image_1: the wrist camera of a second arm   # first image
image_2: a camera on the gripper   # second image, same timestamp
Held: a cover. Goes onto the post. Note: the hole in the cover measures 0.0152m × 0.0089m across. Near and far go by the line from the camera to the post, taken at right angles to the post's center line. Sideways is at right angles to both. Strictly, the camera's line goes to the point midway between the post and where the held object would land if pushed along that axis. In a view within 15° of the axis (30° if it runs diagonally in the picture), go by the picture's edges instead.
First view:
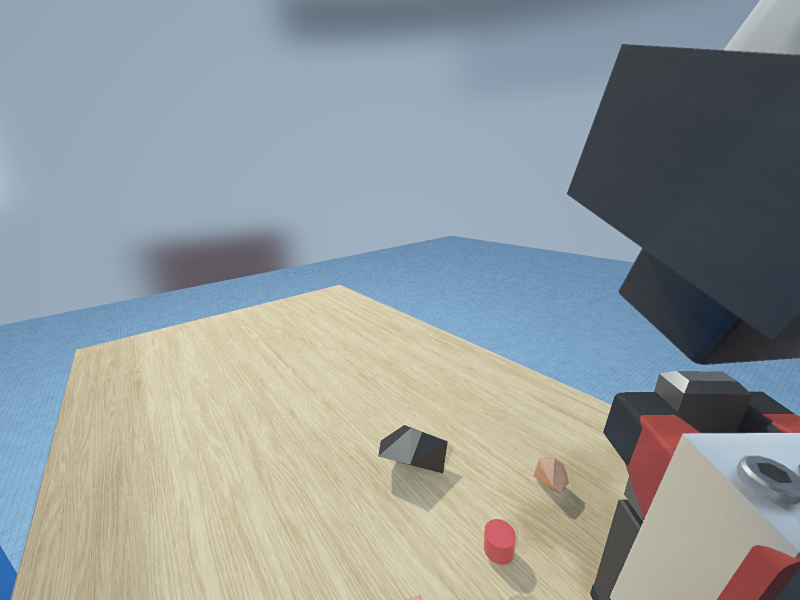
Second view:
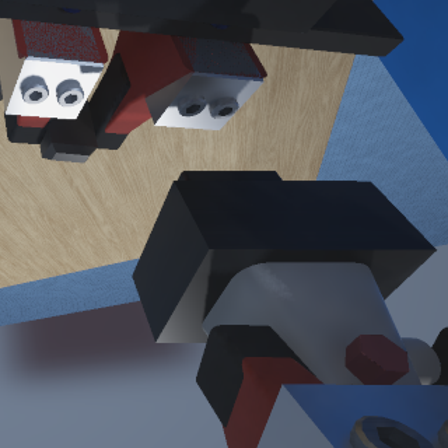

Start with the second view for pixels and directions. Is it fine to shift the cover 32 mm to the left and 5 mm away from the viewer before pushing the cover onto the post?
Not yet. Swing the cover's tail end 6° to the left and 16° away from the viewer, pivoting on its leading end. Twist it 10° clockwise, as seen from its tail end. Then make that move, and push it straight on.
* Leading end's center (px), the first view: (717, 320)
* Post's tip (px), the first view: (706, 375)
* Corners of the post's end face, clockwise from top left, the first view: (676, 370), (722, 371), (737, 381), (689, 380)
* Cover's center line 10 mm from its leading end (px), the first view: (768, 259)
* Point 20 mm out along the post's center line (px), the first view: (736, 289)
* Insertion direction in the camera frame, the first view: [0.00, 0.94, 0.34]
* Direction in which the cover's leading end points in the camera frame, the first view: [-0.06, 0.80, 0.60]
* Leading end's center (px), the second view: (216, 194)
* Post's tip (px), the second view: (70, 158)
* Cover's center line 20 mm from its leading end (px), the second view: (256, 261)
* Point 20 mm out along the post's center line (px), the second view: (81, 220)
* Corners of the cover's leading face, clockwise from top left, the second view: (181, 169), (278, 169), (248, 217), (160, 217)
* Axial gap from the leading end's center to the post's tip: 23 mm
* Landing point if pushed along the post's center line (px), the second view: (190, 117)
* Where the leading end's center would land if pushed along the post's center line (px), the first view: (673, 450)
